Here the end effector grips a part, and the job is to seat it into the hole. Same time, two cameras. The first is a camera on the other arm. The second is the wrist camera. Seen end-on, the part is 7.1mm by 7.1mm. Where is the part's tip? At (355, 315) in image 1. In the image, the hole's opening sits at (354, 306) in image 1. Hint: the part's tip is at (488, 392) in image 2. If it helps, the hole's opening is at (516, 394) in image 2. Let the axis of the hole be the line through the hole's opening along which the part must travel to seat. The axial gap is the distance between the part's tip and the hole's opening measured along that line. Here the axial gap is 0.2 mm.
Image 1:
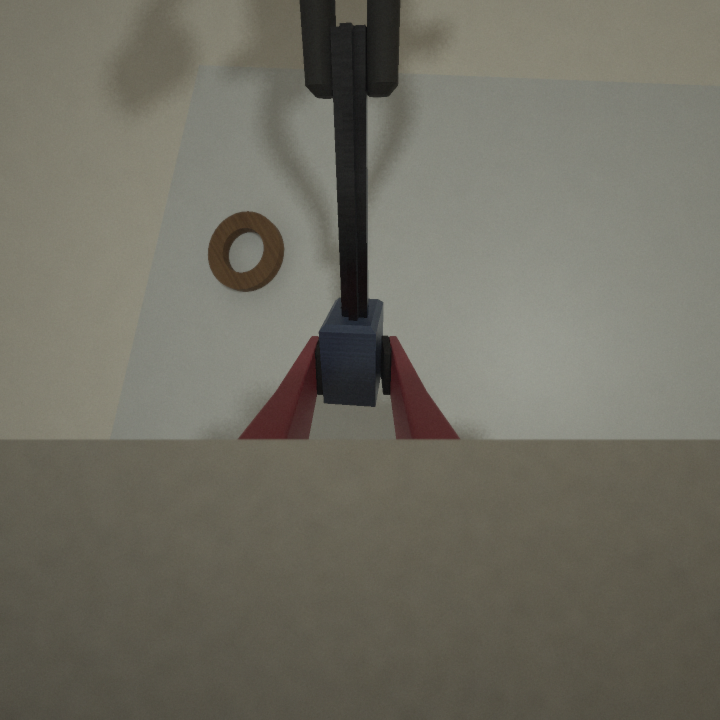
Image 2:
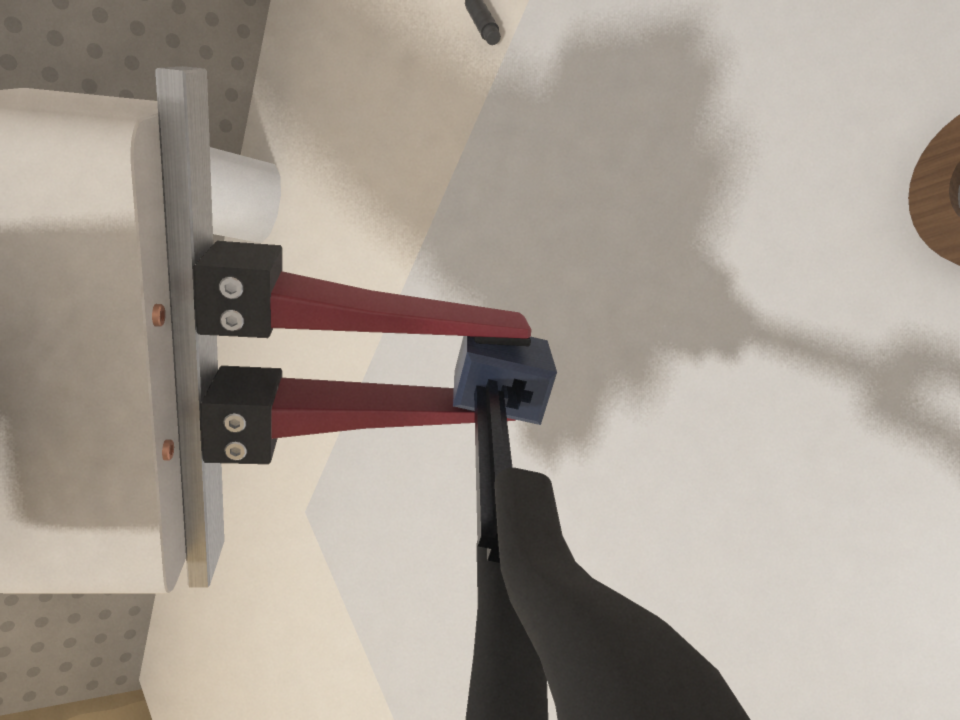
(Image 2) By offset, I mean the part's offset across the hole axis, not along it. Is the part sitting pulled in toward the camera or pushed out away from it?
Pulled in toward the camera, 1.4 mm.
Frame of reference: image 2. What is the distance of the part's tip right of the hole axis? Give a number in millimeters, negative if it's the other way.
-6.8
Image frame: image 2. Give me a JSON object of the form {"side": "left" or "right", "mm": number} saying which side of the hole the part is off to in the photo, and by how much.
{"side": "left", "mm": 6.8}
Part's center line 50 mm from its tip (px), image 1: (350, 102)
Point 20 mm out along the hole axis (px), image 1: (353, 237)
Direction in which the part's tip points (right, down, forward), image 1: [0.01, 0.87, 0.49]
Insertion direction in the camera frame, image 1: [0.01, 0.87, 0.49]
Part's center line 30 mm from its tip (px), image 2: (493, 450)
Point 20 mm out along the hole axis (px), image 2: (522, 430)
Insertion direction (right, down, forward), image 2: [-0.02, -0.37, 0.93]
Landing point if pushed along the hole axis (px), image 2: (488, 392)
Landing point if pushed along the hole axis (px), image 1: (355, 316)
